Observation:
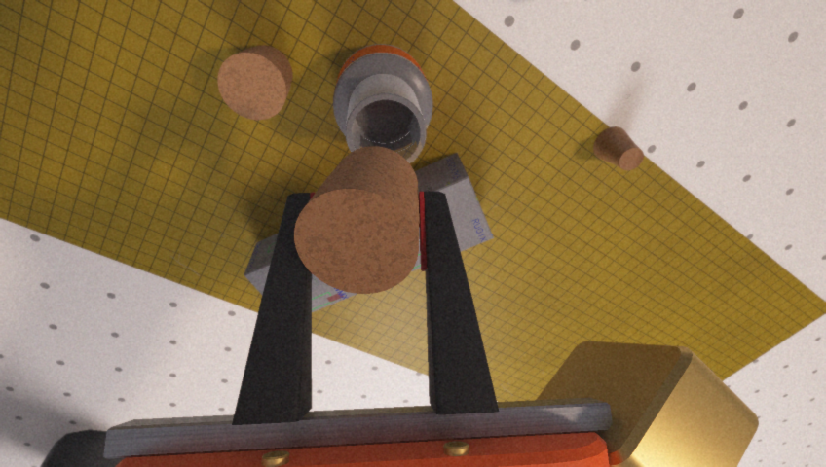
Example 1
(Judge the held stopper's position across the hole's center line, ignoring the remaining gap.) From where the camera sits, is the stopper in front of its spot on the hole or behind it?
in front
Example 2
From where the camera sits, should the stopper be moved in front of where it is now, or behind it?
behind
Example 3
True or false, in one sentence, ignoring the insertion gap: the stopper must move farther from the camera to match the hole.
True, it must move farther from the camera.
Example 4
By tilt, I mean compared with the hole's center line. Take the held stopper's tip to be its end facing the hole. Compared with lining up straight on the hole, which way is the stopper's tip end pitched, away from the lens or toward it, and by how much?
Away from the lens, 2°
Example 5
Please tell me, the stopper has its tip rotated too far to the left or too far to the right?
Too far to the right.
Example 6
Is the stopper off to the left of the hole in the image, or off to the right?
It's off to the left.
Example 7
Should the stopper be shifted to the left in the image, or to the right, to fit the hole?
It should be shifted to the right.
